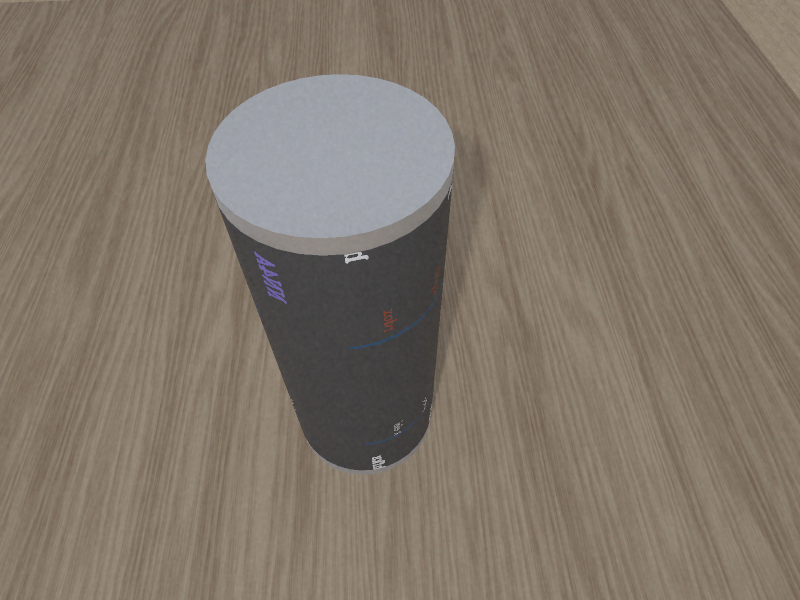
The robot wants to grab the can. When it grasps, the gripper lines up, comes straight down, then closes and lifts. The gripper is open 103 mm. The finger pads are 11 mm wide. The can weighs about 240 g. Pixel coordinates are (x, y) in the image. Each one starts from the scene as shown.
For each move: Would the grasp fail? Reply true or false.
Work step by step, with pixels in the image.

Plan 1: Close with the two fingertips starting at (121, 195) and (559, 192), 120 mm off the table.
Way in: clear.
The fingers overlap it by 14 mm from their tips.
Width at the pads: 52 mm
Once gripped, the pads press on it head-on.
Weight: about 240 g
Center of mass: (354, 319), 1 mm horizontally from the middle of where it's gripped
The pads can hold that.
Answer: false

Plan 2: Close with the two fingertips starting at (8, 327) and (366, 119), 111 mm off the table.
Way in: clear.
The fingers overlap it by 23 mm from their tips.
They only catch its edge, so the first finger pushes it aside.
Answer: true

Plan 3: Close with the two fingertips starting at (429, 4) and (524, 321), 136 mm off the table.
Way in: clear.
Between the pads: nothing. They close 2 mm short of it.
Answer: true

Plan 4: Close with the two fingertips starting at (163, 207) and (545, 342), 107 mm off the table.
Way in: clear.
The fingers overlap it by 27 mm from their tips.
Width at the pads: 50 mm
Once gripped, the pads press on it about 20° from head-on.
Weight: about 240 g
Center of mass: (354, 319), 11 mm horizontally from the middle of where it's gripped
The pads can hold that.
Answer: false

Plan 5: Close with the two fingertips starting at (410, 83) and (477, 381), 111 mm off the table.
Way in: clear.
The fingers overlap it by 23 mm from their tips.
They meet a corner or a slope.
That's too steep for friction to hold.
Answer: true

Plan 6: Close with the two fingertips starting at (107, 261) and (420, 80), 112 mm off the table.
Way in: clear.
The fingers overlap it by 22 mm from their tips.
They meet a corner or a slope.
That's too steep for friction to hold.
Answer: true

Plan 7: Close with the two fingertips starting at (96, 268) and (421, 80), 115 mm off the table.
Way in: clear.
The fingers overlap it by 19 mm from their tips.
They meet a corner or a slope.
That's too steep for friction to hold.
Answer: true

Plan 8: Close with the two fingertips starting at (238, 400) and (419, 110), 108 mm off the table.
Way in: clear.
The fingers overlap it by 26 mm from their tips.
Width at the pads: 52 mm
Once gripped, the pads press on it head-on.
Weight: about 240 g
Center of mass: (354, 319), 1 mm horizontally from the middle of where it's gripped
The pads can hold that.
Answer: false
